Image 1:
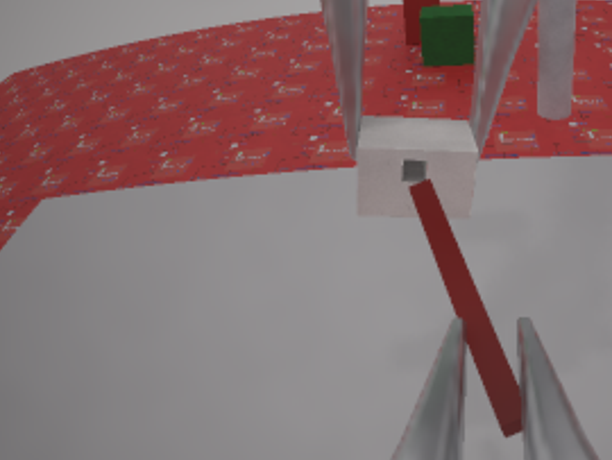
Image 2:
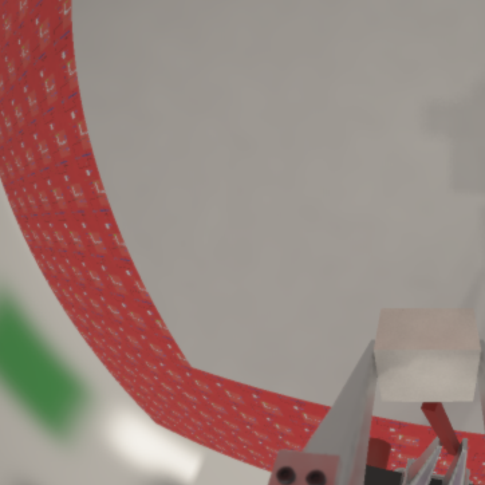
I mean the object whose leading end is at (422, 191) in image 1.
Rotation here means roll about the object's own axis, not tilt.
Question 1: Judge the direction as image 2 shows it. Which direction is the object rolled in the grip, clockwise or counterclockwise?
clockwise
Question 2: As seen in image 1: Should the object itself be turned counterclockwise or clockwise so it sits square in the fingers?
clockwise
